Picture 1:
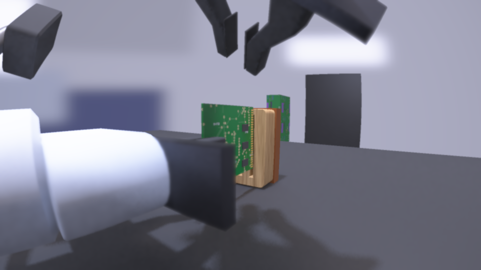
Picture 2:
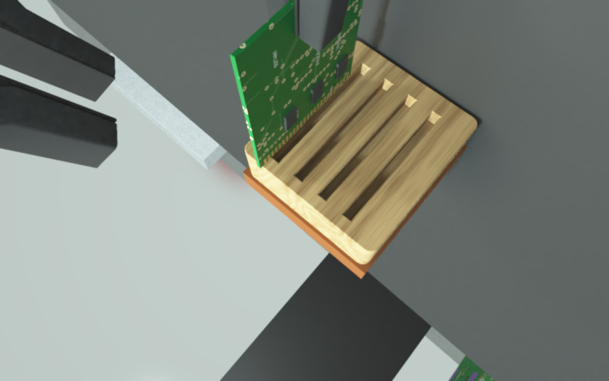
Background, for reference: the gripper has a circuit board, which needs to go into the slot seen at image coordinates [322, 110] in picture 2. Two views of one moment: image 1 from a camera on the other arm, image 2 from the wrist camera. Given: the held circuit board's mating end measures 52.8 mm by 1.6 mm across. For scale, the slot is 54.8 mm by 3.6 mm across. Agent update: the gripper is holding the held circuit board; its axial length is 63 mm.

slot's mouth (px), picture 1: [251, 146]
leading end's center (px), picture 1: [252, 138]
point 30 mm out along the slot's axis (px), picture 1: [233, 152]
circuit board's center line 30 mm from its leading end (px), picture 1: [232, 141]
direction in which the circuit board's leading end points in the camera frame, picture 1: [0.52, -0.08, 0.85]
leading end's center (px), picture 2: [305, 119]
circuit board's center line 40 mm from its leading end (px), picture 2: [306, 50]
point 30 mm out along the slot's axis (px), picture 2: [325, 61]
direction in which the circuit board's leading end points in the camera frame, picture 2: [0.00, 0.35, 0.94]
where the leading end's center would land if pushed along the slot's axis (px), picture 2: [305, 122]
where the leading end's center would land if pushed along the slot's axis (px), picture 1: [253, 137]
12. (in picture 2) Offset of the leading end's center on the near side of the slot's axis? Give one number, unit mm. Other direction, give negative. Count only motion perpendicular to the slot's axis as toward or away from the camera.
5.2
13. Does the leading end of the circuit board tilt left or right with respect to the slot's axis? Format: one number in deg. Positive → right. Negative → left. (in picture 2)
-0.5
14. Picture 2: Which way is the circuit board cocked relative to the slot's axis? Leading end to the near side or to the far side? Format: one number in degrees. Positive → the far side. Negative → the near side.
0.4
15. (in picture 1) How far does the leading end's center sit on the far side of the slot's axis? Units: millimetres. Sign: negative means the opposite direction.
-4.0
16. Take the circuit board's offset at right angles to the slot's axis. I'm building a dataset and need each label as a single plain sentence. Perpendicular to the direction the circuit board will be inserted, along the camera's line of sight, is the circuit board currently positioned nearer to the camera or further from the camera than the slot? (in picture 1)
It is positioned nearer to the camera.
